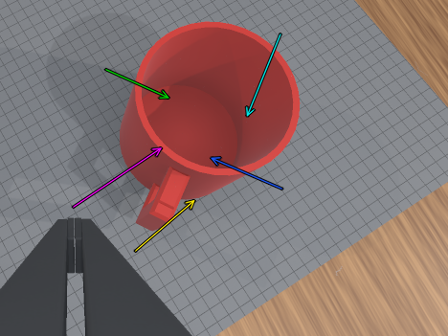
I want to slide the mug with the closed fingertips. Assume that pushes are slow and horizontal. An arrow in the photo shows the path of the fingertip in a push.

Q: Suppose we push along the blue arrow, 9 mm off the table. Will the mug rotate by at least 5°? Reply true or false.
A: false

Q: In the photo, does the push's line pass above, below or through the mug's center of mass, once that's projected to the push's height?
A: Through it
